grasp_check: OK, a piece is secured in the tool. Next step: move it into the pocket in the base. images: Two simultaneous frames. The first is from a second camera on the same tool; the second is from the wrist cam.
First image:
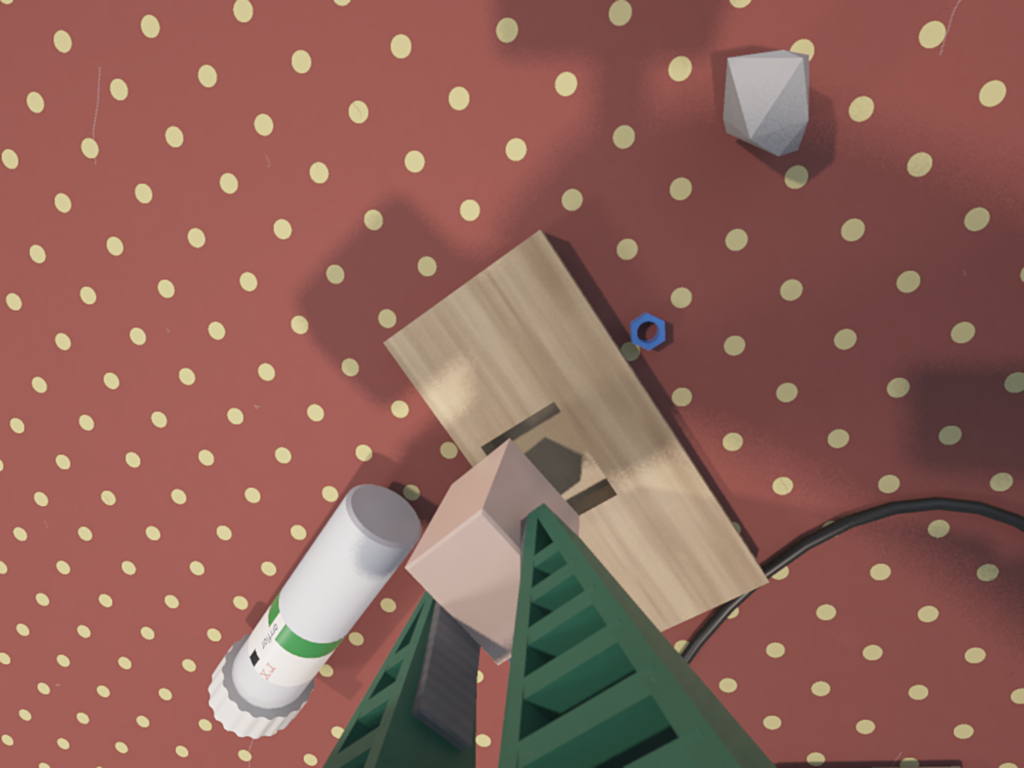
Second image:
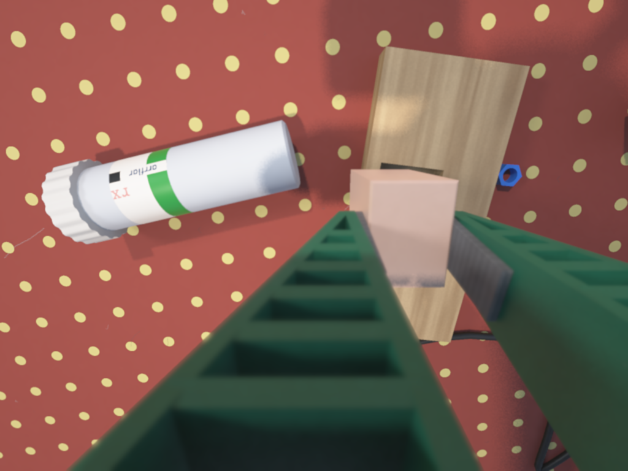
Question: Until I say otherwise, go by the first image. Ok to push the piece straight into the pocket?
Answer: No. Turn the piece 7° clockwise, as seen from its back end. Move the piece 8 mm right and 10 mm towards the camera. Then push it straight in.
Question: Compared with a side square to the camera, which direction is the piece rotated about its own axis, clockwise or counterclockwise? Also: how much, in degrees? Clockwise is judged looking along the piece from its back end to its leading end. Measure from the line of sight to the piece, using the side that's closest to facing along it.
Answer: Clockwise, 35°
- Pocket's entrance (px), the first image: (548, 470)
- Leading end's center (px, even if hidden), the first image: (515, 499)
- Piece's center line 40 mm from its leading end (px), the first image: (494, 576)
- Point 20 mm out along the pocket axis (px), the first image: (543, 500)
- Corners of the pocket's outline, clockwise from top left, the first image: (480, 447), (554, 401), (617, 494), (543, 535)
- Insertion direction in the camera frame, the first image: [0.13, -0.24, 0.96]
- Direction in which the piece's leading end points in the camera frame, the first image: [0.13, -0.24, 0.96]
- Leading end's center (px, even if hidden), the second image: (377, 207)
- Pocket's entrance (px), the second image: (404, 206)
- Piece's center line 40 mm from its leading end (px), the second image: (404, 232)
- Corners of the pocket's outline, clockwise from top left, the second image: (381, 162), (443, 170), (425, 247), (367, 240)
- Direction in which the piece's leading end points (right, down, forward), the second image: [0.00, -0.28, 0.96]
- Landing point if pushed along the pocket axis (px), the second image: (375, 205)
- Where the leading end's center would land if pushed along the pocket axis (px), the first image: (516, 493)
